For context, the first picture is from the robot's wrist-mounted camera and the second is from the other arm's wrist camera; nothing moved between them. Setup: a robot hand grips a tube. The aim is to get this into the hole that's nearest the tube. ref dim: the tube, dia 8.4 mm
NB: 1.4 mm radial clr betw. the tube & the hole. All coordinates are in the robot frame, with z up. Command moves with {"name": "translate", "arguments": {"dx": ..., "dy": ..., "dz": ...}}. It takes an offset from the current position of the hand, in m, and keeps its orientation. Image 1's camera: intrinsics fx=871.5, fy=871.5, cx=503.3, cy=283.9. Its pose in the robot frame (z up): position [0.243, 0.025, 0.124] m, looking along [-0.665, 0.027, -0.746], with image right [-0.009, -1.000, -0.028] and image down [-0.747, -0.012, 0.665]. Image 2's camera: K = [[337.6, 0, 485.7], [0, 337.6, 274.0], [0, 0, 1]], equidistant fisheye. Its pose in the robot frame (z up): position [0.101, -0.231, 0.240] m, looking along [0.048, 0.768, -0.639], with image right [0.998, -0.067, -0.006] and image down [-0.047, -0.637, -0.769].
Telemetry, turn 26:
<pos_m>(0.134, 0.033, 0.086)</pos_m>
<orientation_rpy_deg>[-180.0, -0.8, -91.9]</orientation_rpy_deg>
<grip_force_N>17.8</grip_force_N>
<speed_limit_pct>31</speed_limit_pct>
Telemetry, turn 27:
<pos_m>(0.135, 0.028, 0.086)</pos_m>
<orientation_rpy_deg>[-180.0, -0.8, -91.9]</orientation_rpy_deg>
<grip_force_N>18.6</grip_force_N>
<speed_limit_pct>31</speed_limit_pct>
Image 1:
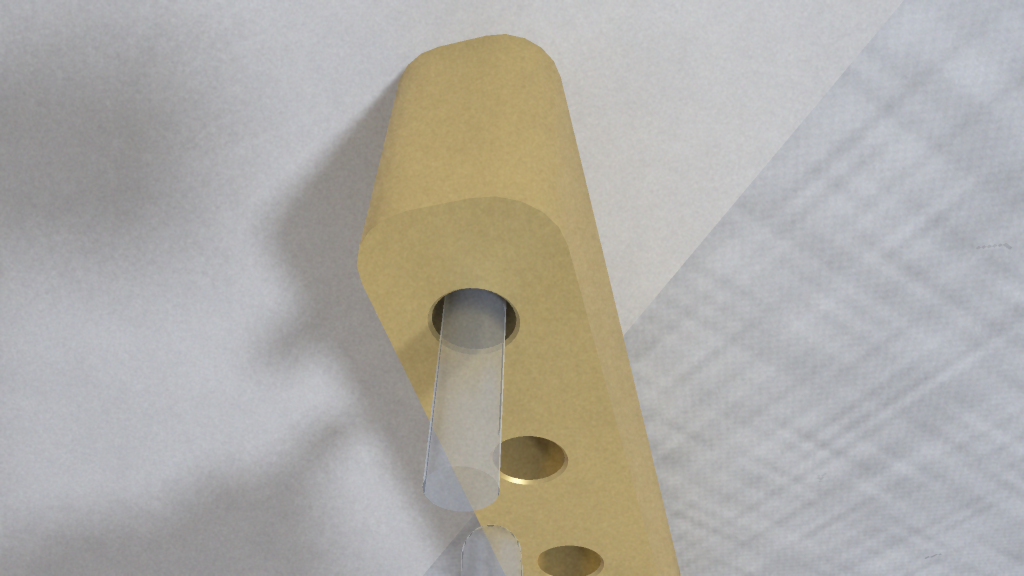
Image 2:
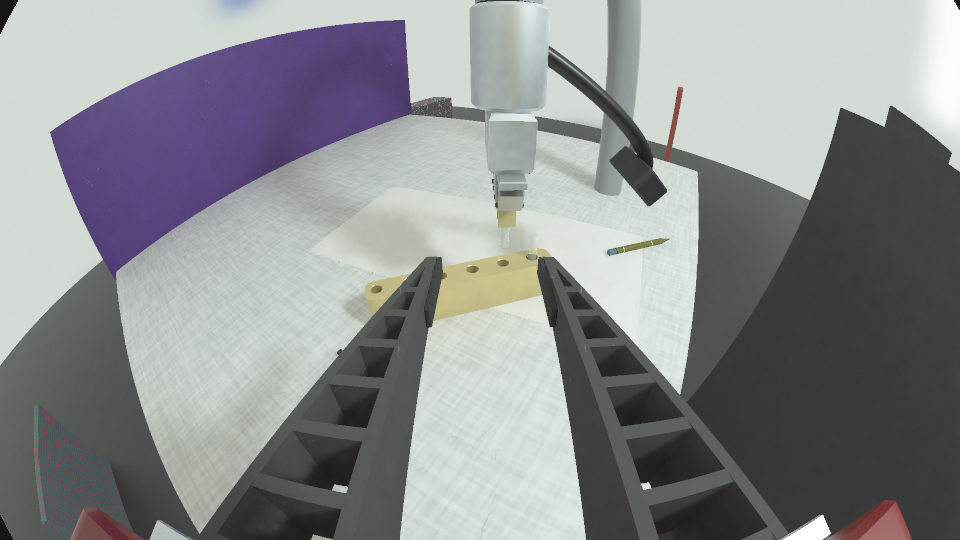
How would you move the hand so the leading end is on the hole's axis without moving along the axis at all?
{"name": "translate", "arguments": {"dx": -0.001, "dy": -0.005, "dz": 0.000}}
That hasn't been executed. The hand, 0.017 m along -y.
{"name": "translate", "arguments": {"dx": 0.000, "dy": -0.017, "dz": 0.000}}
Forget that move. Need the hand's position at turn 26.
(0.134, 0.033, 0.086)
